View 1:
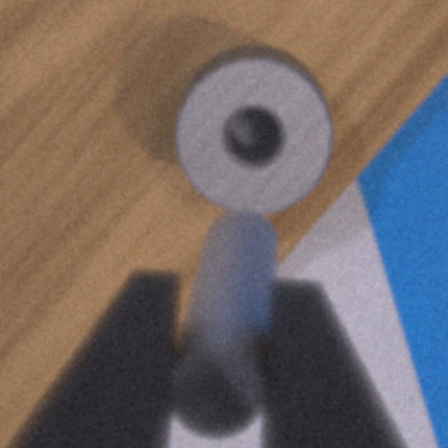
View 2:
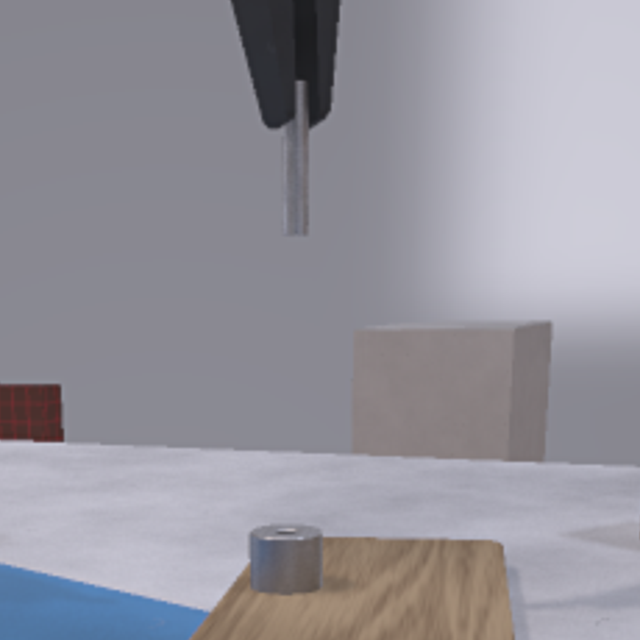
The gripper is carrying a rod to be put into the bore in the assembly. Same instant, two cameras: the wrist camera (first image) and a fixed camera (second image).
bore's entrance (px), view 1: (254, 137)
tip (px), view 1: (241, 245)
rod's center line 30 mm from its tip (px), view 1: (219, 375)
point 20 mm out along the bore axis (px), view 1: (253, 167)
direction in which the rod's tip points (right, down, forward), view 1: [0.02, -0.11, 0.99]
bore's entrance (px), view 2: (286, 531)
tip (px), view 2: (295, 235)
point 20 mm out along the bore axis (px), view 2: (286, 451)
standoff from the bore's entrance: 70.7 mm
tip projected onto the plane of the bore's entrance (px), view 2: (295, 532)
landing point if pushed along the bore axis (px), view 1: (246, 113)
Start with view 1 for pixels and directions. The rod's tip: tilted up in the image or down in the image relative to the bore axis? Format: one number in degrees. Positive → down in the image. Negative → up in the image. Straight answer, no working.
-3
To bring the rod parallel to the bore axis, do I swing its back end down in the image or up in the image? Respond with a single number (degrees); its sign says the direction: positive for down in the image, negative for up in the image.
-3
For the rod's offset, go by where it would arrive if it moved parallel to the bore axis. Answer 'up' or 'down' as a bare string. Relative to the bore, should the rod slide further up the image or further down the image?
down
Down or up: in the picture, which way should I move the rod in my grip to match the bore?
down
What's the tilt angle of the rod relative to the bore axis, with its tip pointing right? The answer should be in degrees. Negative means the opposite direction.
2
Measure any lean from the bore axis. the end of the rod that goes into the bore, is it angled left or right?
right
